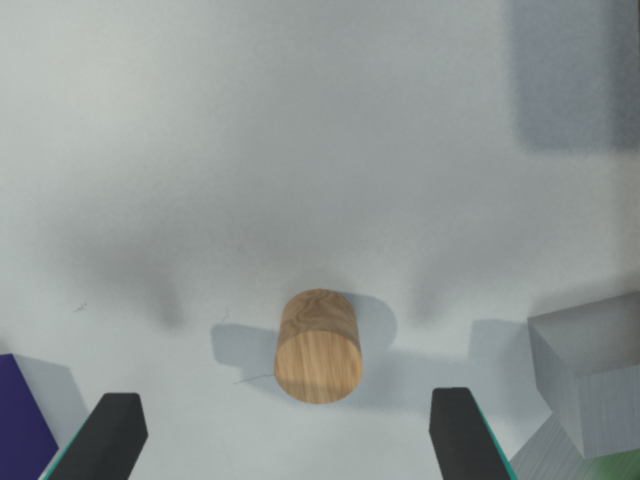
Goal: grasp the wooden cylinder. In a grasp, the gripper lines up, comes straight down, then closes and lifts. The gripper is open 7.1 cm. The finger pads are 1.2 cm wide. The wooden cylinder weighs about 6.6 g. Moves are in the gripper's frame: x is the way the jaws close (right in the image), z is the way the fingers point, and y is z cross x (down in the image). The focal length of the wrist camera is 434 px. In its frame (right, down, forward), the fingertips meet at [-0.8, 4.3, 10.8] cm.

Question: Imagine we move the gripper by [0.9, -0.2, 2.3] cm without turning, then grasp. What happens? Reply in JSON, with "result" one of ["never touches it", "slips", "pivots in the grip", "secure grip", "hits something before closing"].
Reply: {"result": "secure grip"}

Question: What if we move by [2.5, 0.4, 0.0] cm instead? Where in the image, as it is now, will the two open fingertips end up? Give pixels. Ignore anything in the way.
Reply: [244, 424] and [526, 420]

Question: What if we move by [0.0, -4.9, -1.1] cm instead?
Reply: [78, 252] and [462, 245]
